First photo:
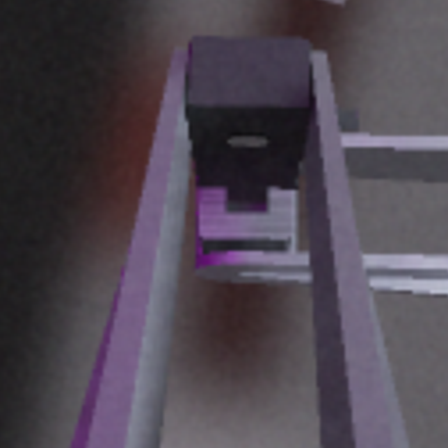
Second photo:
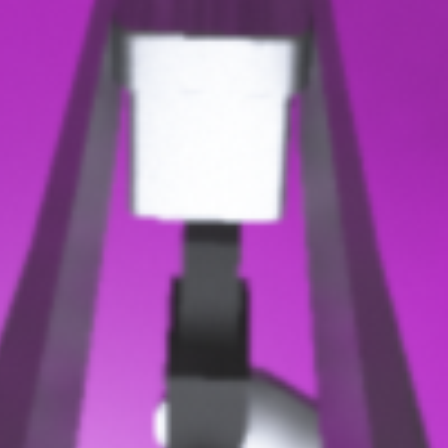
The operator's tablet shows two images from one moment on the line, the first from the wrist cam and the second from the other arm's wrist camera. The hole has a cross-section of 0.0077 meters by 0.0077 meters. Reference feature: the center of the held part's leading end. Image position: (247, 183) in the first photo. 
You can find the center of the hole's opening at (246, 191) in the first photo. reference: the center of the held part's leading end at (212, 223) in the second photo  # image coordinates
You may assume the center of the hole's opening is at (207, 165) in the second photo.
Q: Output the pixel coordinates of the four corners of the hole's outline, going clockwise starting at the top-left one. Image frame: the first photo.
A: (226, 170), (268, 170), (267, 213), (224, 212)
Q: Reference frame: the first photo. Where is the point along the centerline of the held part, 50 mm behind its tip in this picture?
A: (249, 82)
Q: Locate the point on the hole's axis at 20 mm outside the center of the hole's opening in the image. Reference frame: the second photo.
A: (203, 298)
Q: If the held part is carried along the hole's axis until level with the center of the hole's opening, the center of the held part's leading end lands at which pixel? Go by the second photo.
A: (214, 166)
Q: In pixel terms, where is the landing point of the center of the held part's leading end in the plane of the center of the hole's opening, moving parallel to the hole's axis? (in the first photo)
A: (247, 195)
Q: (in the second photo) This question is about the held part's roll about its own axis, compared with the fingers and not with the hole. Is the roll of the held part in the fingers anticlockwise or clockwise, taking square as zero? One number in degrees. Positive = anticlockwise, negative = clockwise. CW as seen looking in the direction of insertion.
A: 0
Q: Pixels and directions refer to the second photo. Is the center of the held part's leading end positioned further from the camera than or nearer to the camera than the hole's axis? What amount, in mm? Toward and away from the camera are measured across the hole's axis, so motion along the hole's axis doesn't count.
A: 0 mm
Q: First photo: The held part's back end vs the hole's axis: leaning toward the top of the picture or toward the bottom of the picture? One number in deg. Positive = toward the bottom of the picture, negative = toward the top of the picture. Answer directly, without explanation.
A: 0
